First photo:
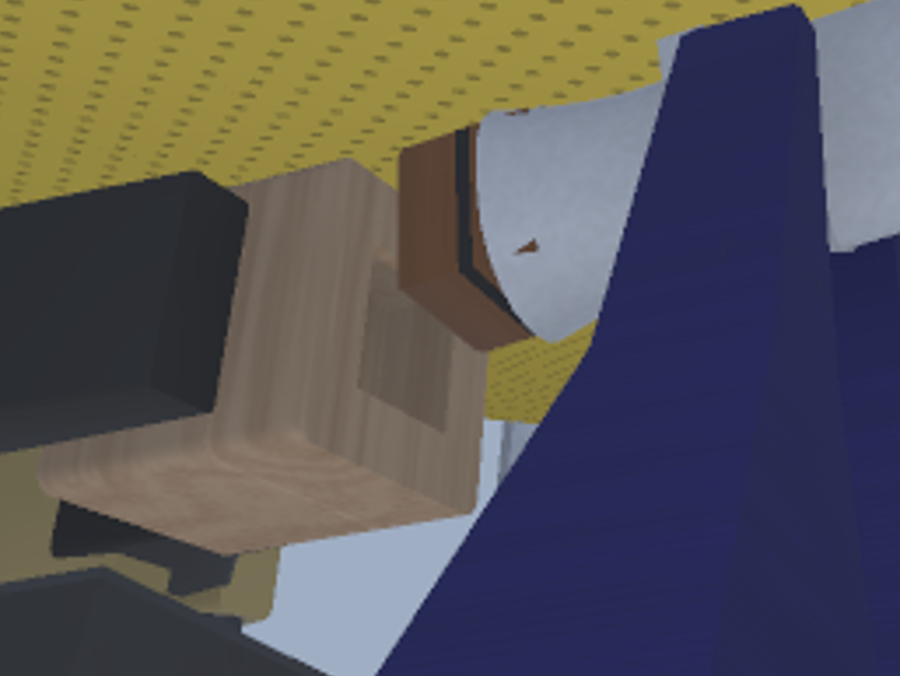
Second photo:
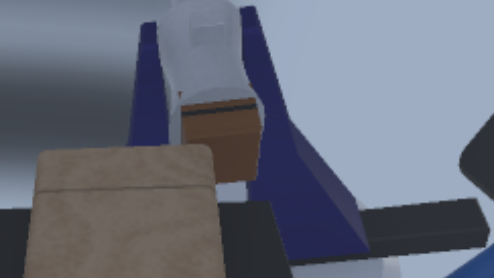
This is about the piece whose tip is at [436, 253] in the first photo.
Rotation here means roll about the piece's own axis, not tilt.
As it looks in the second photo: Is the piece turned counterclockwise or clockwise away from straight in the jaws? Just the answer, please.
clockwise
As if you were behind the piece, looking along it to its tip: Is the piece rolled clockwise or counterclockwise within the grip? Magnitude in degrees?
counterclockwise, 5°
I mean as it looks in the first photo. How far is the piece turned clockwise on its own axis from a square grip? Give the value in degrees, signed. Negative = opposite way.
-5
